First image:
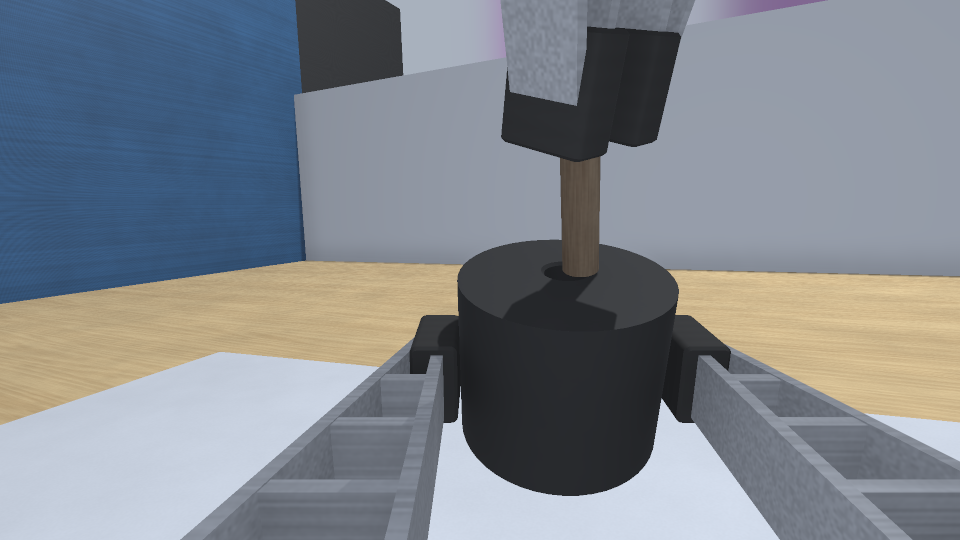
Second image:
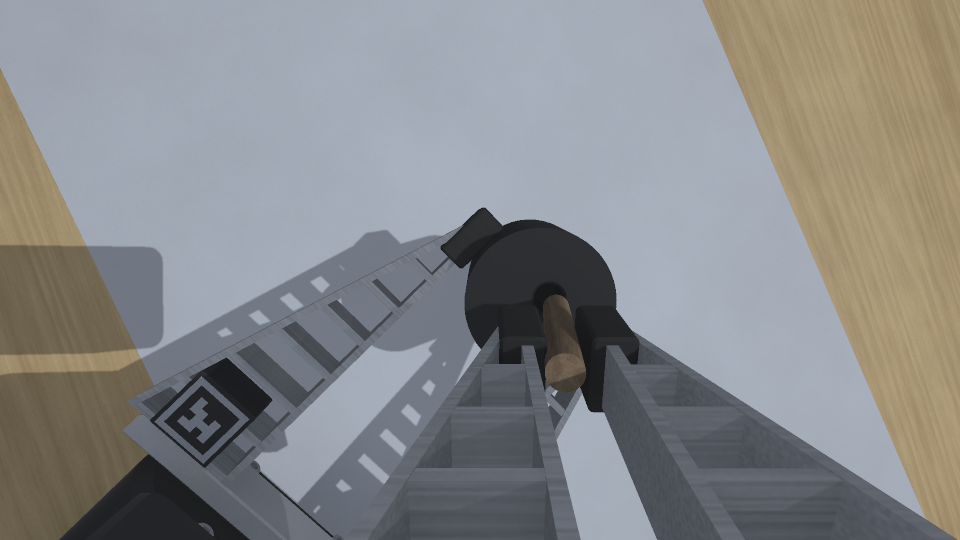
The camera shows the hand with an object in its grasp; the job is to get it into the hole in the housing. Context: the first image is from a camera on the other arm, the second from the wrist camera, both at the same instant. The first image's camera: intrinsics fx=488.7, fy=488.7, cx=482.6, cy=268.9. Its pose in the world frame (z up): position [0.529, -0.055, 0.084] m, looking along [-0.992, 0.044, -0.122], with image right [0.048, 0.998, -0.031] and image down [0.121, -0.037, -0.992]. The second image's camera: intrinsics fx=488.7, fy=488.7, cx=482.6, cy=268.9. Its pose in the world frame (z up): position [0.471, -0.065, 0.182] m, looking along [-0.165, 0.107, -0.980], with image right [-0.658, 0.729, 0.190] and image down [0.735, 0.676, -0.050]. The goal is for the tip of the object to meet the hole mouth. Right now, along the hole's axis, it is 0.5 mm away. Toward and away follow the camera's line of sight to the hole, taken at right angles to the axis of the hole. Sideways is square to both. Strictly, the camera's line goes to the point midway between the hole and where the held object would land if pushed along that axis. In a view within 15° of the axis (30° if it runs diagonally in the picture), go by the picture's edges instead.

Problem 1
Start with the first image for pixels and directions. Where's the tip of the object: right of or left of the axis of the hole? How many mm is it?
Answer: Right, 3 mm
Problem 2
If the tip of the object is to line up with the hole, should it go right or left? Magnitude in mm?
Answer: Left, 3 mm
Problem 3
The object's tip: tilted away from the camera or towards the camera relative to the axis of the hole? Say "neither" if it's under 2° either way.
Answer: Away
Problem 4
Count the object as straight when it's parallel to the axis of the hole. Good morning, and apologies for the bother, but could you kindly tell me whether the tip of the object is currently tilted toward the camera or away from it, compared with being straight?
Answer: Away
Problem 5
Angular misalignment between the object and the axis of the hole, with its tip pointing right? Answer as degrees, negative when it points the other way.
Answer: 4
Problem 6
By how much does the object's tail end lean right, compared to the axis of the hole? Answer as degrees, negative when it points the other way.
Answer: -4
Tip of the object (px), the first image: (580, 268)
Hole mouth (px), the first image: (565, 270)
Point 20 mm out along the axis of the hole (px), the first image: (572, 152)
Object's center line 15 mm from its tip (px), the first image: (580, 183)
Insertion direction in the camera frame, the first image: [0.01, 0.92, 0.40]
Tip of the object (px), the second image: (556, 307)
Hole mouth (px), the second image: (548, 298)
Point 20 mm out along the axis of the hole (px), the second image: (562, 321)
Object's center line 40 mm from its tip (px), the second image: (564, 367)
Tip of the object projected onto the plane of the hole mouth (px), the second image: (555, 306)
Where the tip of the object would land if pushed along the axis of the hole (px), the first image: (580, 271)
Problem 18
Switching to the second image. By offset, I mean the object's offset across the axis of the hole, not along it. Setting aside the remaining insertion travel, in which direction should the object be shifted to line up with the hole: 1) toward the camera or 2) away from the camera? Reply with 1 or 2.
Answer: 1
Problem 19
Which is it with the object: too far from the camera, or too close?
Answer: Too far from the camera, 2 mm.
